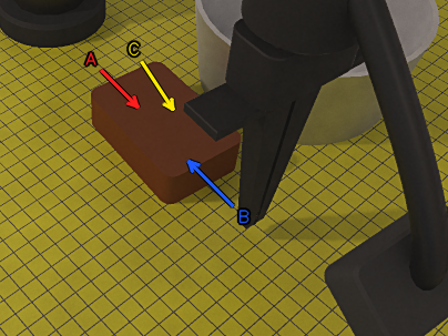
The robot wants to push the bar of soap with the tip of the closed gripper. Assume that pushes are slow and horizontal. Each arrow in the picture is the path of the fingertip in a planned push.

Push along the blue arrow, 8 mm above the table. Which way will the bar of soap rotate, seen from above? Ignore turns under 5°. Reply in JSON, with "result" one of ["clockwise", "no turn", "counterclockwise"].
{"result": "no turn"}
